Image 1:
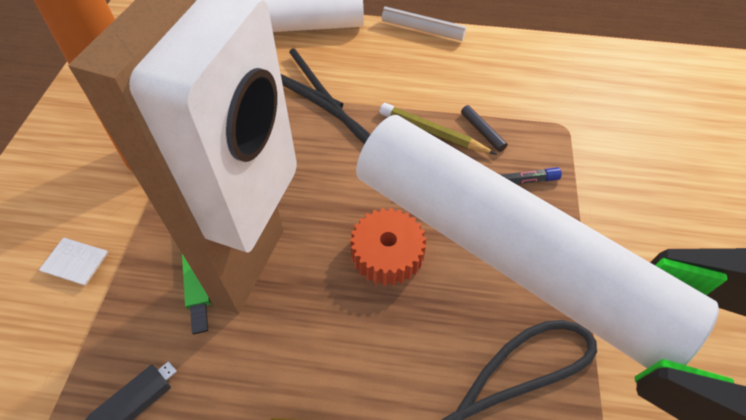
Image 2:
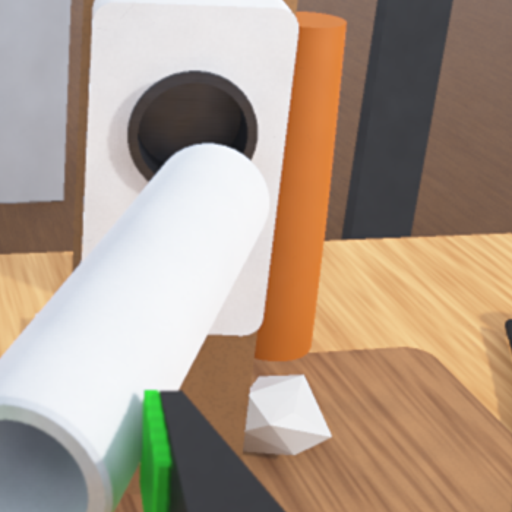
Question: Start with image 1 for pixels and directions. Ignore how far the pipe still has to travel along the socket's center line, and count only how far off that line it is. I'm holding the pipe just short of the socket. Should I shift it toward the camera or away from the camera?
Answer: I should shift it away from the camera.

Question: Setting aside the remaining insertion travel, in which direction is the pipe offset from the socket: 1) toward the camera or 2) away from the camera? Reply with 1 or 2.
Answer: 1

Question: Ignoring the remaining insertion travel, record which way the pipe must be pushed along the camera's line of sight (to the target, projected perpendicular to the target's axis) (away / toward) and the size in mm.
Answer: Away, 0.8 mm

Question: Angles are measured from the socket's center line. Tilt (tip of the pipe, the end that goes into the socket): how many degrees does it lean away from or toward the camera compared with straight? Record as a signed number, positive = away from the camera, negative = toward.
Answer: 12°

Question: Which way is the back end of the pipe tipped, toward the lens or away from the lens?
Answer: Toward the lens

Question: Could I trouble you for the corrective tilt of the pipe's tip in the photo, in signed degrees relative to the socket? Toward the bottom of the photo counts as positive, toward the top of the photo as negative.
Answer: +15°

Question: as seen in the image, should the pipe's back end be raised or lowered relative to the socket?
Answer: it should be raised.

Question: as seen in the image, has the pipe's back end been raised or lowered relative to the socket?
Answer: it's been lowered.

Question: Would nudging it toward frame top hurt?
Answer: Yes

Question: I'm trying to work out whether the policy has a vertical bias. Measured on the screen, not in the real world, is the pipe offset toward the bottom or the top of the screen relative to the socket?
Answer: Top

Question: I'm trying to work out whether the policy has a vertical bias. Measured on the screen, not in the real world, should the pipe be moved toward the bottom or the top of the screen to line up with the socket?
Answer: Bottom
